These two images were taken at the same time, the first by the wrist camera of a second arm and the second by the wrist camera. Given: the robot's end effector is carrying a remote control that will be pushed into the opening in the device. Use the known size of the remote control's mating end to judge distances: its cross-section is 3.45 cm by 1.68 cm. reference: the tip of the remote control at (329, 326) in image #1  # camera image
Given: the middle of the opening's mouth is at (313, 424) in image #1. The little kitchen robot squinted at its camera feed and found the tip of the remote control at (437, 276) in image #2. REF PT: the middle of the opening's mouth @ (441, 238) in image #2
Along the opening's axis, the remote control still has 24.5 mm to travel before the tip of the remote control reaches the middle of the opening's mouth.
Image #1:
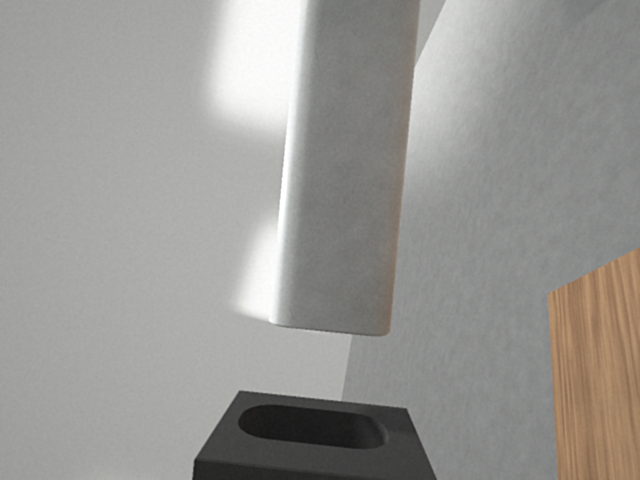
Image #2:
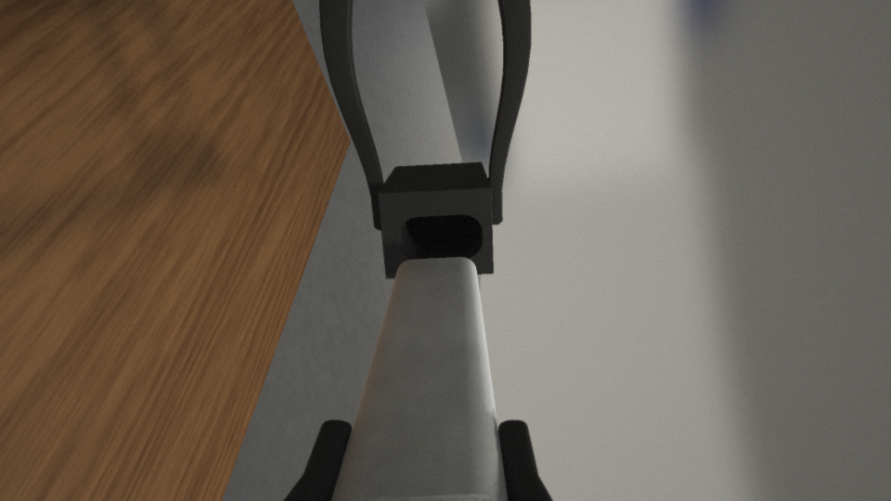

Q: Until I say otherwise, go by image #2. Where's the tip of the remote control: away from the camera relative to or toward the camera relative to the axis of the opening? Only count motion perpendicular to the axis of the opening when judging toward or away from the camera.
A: away

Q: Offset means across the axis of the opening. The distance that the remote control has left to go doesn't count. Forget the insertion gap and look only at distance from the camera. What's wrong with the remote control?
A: Too far from the camera.

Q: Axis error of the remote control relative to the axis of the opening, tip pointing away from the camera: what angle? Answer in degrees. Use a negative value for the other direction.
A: 0

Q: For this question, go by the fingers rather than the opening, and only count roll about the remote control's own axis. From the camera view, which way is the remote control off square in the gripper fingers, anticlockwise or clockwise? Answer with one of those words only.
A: anticlockwise

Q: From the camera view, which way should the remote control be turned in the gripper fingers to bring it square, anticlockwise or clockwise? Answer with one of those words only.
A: clockwise

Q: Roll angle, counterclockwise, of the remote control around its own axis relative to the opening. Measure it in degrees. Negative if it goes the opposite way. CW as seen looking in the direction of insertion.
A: 0
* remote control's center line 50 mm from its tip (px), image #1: (345, 153)
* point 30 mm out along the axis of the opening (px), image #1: (323, 312)
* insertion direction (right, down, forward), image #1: [-0.09, 1.00, 0.00]
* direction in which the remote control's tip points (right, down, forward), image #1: [-0.09, 1.00, 0.00]
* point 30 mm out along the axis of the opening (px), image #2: (439, 258)
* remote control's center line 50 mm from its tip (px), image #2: (433, 327)
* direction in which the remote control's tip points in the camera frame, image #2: [0.00, -0.32, 0.95]
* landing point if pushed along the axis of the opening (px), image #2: (438, 258)
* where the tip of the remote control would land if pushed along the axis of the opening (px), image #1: (321, 410)

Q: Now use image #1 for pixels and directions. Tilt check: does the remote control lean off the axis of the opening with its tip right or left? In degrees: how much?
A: 0°

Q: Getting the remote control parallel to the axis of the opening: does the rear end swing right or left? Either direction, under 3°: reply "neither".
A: neither

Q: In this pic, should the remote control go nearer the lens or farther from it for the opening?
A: Nearer

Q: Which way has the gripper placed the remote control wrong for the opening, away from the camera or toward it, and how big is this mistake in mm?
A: Away from the camera, 10 mm.
